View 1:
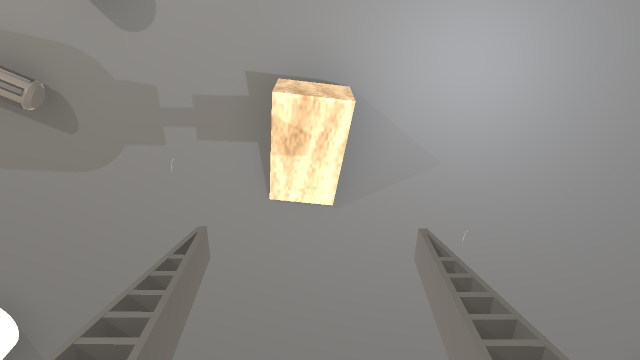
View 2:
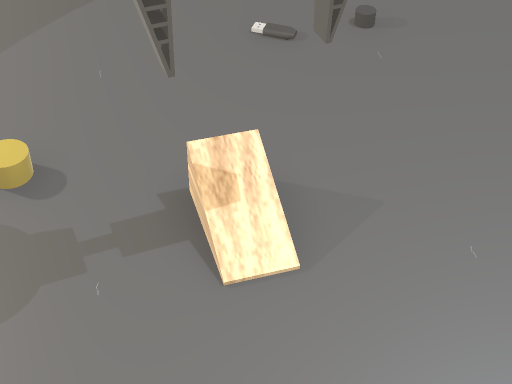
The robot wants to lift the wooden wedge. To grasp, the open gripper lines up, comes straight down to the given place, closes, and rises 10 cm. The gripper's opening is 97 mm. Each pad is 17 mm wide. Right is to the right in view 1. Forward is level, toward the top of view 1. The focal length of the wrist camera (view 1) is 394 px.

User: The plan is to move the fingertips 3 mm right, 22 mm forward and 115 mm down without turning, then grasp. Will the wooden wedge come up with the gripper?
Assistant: Yes

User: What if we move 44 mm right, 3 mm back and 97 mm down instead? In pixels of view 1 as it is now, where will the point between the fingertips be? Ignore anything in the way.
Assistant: (376, 167)

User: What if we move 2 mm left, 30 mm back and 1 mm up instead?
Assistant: (308, 295)

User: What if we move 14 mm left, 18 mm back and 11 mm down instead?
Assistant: (286, 260)

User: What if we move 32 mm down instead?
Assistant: (313, 210)

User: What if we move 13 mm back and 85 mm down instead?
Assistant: (313, 188)

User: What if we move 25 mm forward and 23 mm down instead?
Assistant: (312, 173)

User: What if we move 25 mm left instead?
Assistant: (258, 243)

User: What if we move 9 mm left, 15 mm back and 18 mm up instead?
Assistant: (293, 296)
